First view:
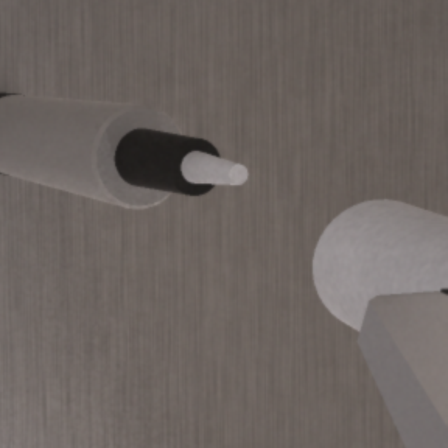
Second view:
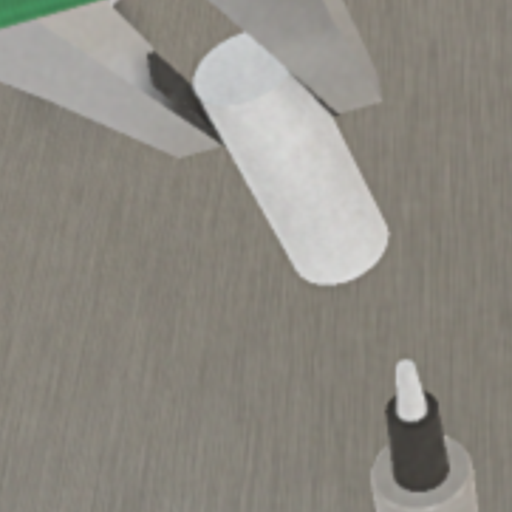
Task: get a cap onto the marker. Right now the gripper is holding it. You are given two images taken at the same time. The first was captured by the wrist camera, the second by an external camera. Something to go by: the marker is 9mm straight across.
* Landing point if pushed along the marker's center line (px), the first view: x=201, y=218
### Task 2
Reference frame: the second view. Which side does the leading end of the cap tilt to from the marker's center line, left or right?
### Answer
Right
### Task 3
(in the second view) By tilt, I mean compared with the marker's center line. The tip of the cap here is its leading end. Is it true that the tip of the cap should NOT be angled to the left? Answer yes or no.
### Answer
no
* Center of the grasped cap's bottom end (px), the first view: x=378, y=264
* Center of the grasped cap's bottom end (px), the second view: x=341, y=247
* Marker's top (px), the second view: x=405, y=366
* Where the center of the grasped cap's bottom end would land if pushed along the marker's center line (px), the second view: x=368, y=396
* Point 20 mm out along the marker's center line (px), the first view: x=349, y=194
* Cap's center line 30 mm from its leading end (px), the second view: x=256, y=87
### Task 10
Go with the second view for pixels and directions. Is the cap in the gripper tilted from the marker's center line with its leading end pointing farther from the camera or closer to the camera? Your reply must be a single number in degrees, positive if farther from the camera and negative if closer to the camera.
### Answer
0
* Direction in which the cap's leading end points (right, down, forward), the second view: [0.23, 0.66, 0.71]
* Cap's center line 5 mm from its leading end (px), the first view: x=406, y=277
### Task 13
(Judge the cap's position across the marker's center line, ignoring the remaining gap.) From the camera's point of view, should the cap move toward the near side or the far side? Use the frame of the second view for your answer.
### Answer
Toward the far side.
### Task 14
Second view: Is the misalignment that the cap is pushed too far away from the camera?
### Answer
No
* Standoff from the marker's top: 0.0304 m
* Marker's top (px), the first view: x=238, y=174
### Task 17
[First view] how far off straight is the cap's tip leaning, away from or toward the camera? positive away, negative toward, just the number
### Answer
+12°
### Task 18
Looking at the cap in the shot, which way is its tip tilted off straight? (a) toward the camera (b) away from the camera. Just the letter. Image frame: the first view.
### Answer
b
